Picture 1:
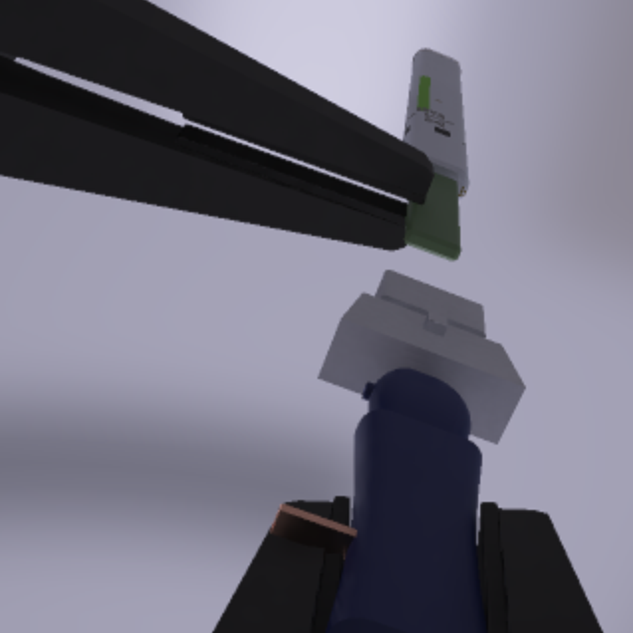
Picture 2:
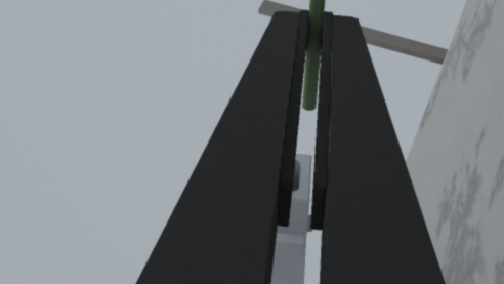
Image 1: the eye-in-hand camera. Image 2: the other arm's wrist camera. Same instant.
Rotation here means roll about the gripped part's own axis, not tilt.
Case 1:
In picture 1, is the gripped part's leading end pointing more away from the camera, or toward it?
away
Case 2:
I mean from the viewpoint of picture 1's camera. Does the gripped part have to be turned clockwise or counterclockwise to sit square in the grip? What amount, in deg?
counterclockwise, 20°
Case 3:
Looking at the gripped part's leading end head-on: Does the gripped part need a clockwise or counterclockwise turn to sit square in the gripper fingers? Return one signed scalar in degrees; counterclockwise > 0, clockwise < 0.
-20
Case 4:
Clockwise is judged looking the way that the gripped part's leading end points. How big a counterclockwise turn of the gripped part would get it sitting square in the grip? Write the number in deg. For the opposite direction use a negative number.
+20
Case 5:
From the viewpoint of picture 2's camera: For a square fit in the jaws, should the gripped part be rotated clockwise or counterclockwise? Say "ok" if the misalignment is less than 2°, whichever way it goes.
clockwise
